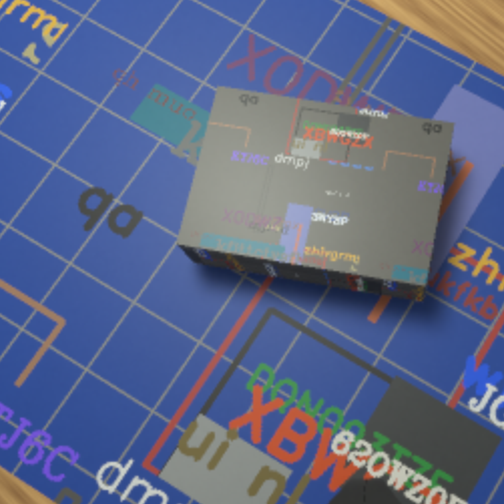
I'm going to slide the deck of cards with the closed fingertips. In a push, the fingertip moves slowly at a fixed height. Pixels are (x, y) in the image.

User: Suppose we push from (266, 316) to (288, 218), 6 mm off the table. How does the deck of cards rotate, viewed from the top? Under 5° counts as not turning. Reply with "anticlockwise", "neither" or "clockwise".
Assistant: clockwise
